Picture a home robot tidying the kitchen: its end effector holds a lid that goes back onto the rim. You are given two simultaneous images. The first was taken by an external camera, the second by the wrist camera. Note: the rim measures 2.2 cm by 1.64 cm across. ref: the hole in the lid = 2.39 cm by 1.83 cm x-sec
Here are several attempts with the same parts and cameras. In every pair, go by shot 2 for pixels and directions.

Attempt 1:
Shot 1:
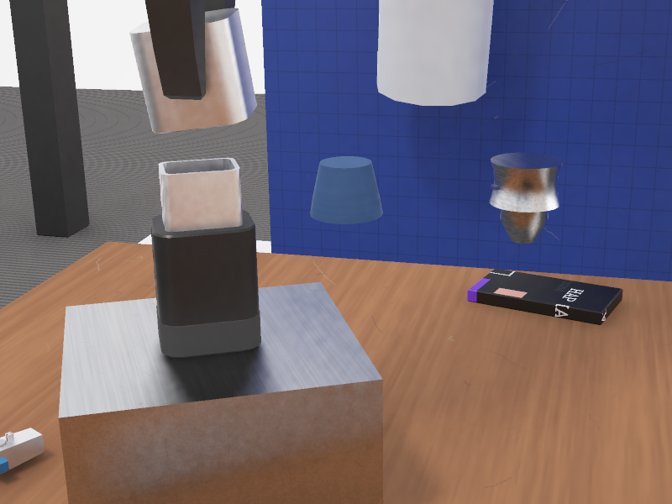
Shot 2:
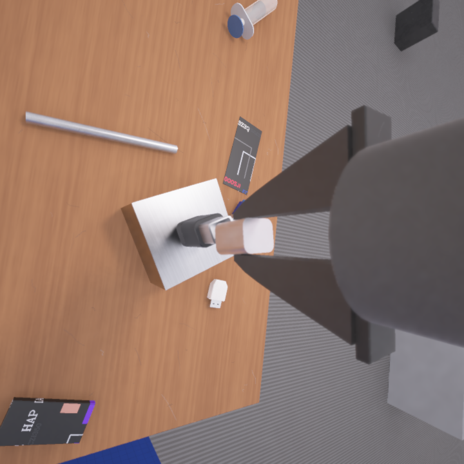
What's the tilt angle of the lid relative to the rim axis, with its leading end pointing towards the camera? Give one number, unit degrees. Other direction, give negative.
7
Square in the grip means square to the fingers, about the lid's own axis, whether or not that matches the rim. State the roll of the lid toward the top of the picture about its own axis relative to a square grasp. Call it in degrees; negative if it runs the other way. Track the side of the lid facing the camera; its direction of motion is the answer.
0
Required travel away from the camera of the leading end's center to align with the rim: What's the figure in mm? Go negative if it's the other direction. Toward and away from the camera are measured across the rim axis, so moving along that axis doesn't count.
1.1
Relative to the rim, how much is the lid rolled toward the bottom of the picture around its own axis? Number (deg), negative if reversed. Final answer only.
-20
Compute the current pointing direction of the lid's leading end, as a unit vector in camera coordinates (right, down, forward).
[-0.67, 0.08, 0.74]
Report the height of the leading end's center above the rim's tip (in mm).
12.2

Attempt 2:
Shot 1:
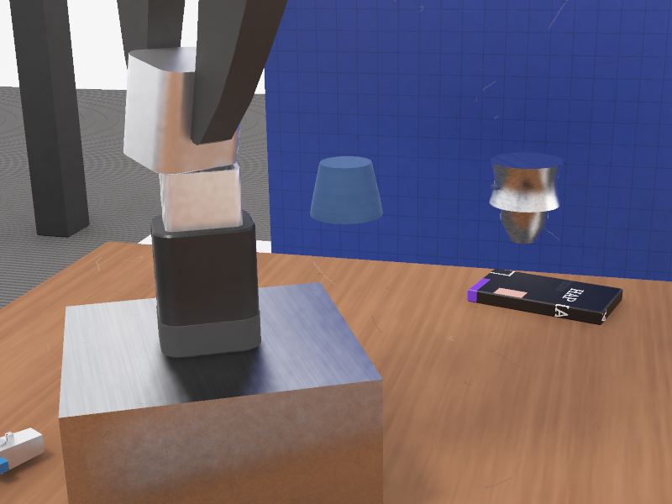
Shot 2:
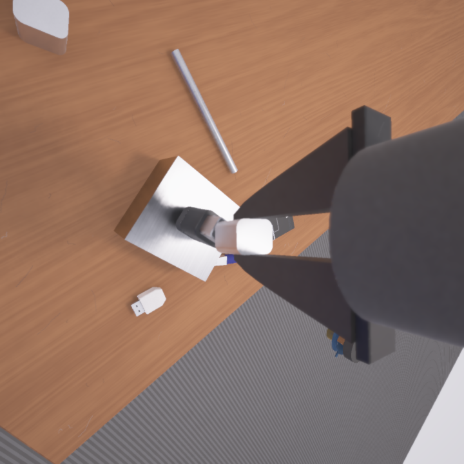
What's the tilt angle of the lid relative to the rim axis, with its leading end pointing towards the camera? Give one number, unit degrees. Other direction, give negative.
-5
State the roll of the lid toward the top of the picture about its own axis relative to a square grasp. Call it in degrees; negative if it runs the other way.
0
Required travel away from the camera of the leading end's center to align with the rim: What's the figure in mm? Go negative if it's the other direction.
-4.7
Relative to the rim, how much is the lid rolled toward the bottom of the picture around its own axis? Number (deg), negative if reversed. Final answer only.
30
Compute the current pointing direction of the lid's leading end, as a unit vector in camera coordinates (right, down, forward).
[-0.54, 0.01, 0.84]
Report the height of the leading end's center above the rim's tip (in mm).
3.0

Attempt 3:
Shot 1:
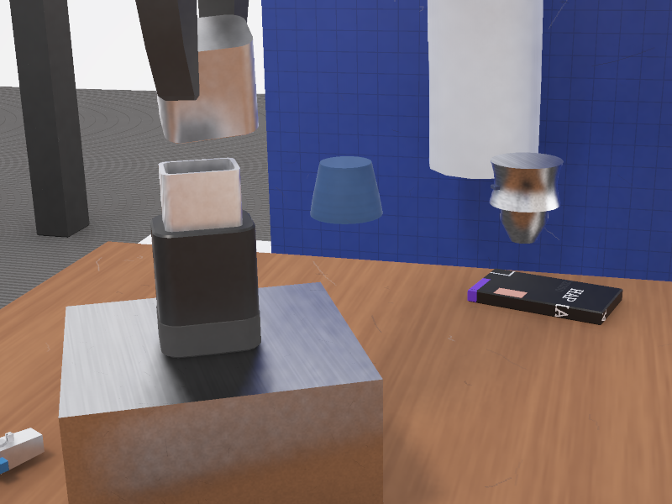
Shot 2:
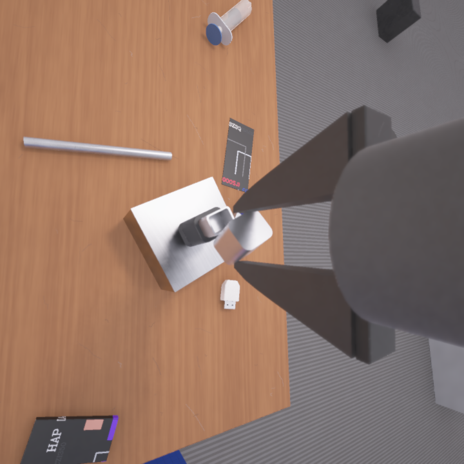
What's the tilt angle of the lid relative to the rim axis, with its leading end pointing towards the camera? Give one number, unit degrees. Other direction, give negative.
0
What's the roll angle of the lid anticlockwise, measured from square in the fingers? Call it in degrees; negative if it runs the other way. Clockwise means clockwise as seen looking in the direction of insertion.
27
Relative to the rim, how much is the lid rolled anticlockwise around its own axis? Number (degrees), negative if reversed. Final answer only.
1
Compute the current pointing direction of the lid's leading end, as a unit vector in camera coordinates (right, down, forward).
[-0.40, 0.42, 0.81]
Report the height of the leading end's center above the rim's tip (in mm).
8.9

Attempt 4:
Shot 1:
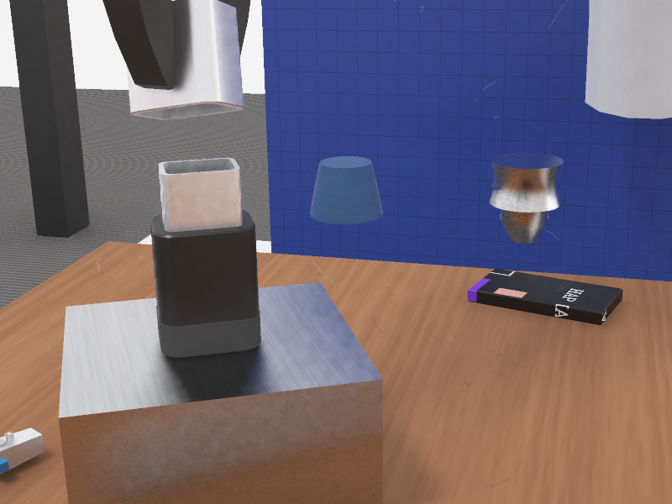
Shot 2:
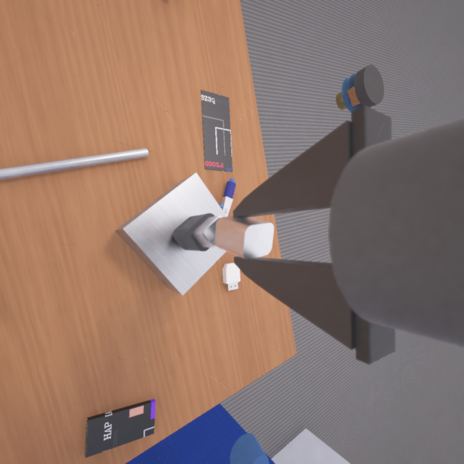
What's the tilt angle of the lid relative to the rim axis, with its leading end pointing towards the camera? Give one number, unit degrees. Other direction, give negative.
11
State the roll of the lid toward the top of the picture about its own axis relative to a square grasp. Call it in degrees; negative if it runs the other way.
-7
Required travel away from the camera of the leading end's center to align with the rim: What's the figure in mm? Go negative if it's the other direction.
-2.6
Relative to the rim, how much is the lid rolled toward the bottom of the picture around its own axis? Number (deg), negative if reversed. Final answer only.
-34
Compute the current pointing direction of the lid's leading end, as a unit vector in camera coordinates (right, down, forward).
[-0.68, -0.24, 0.69]
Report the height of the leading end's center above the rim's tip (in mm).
15.4

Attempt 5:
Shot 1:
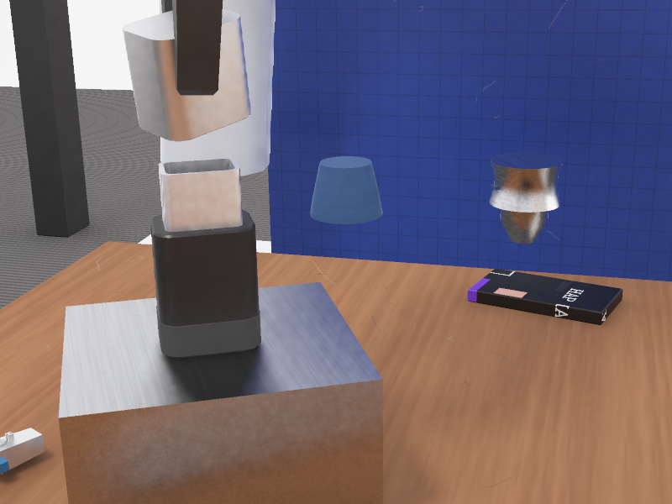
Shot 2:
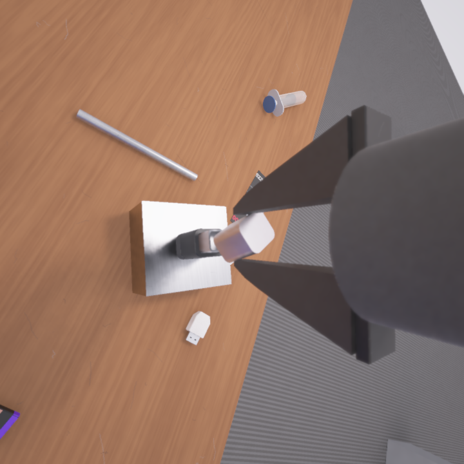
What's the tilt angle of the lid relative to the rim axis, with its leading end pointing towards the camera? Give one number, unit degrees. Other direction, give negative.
6
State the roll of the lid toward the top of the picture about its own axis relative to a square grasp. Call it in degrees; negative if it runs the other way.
-28
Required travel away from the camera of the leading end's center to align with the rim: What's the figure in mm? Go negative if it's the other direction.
0.6
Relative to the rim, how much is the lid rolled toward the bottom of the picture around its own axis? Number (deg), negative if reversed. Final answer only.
29
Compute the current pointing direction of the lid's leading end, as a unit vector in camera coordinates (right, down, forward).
[-0.63, 0.29, 0.72]
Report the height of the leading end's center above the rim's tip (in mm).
12.8
